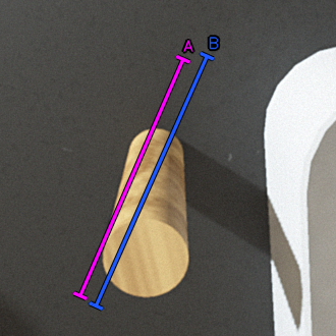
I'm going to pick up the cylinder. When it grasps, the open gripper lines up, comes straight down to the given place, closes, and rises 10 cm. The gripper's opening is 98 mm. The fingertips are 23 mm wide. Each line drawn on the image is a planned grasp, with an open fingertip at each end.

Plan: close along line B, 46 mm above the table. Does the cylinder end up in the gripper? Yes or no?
Yes
